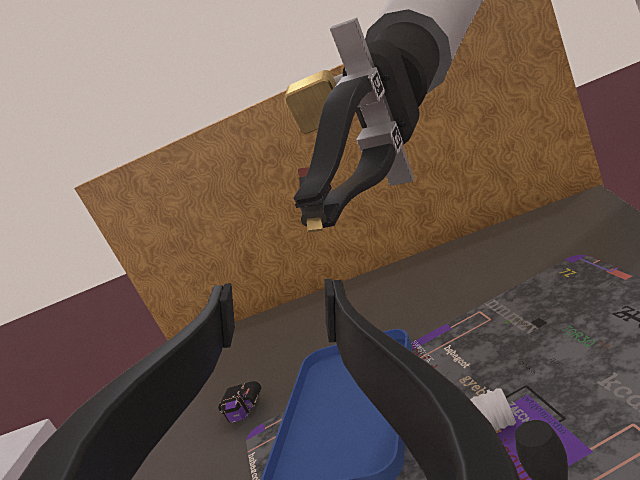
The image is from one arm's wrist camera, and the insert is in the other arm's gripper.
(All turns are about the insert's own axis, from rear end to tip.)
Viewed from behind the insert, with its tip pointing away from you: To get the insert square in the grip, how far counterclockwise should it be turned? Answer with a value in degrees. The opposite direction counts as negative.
-17
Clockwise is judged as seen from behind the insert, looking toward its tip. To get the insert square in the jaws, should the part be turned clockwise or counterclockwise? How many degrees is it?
Clockwise, 17 deg
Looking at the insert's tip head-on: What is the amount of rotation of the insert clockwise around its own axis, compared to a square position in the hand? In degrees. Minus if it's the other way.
17
